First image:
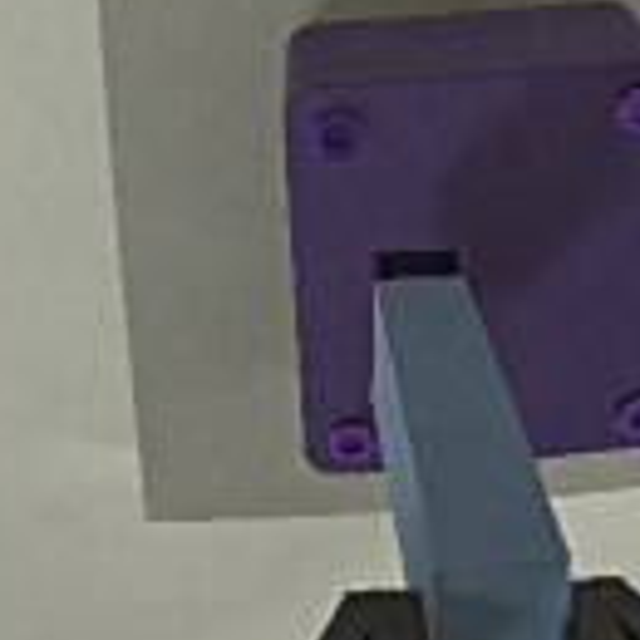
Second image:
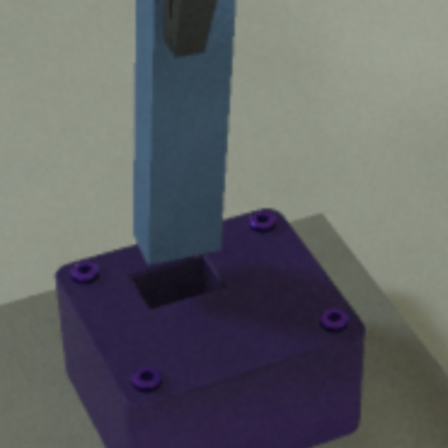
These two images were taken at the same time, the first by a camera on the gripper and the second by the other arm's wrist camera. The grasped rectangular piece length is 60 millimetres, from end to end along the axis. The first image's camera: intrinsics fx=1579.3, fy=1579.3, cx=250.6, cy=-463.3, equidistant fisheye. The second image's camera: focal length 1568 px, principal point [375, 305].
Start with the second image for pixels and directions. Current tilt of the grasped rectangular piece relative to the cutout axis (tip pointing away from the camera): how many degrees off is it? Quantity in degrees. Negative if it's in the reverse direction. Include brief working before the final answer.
Tip at [176, 243]
30 mm back along its center line: [181, 117]
If it were straight, that would be at [170, 116]
The difference has a component of 1.3 px towards the camera
At about 3.22 px/mm, that's 1.3 / 3.22 = 0.4 mm
Its rear end leans asin(0.4 / 30) = 1° that way, so its tip points away from the camera
Answer: 1

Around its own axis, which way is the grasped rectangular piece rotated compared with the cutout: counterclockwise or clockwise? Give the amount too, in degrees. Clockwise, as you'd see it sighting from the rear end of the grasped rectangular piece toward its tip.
3 deg clockwise

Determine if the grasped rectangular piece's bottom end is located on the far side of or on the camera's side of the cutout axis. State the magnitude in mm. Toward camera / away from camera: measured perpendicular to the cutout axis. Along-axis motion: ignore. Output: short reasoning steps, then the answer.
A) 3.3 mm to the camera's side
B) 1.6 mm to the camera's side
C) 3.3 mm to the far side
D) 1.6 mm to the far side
The second image: tip at [176, 243], cutout at [177, 280]
The first image: tip at [417, 339], cutout at [426, 313]
Let g be the gap along the axis, d the offset away from the second image's camera, and s the offset to the right in the second image
s ≈ 0.2 mm
In the second image it looks 7.1 mm out along the axis: 0.75 g + 0.66 d = 7.1
In the first image it looks -1.3 mm across the axis (right is positive): -0.89 d + 0.46 s = -1.3
Solving: g = 8.1 mm, d = 1.6 mm
Answer: D

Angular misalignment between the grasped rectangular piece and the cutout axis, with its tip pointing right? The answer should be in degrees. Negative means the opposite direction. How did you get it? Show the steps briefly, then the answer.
Tip at [176, 243]
30 mm back along its center line: [181, 117]
If it were straight, that would be at [170, 116]
The difference has a component of 10.8 px right
At about 5.58 px/mm, that's 10.8 / 5.58 = 1.9 mm
Its rear end leans asin(1.9 / 30) = 4° that way, so its tip points left
Answer: -4
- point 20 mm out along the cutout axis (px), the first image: [440, 396]
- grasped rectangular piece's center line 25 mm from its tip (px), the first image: [445, 441]
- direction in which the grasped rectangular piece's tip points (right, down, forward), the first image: [0.00, 0.10, 0.99]
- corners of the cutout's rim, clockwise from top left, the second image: [131, 276], [203, 255], [223, 285], [150, 307]
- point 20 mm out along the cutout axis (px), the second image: [173, 200]
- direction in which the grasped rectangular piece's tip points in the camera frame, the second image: [-0.11, 0.74, 0.67]
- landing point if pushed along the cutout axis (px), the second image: [178, 275]
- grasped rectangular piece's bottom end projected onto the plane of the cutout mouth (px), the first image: [412, 307]

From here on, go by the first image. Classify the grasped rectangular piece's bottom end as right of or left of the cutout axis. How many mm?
1.3 mm left
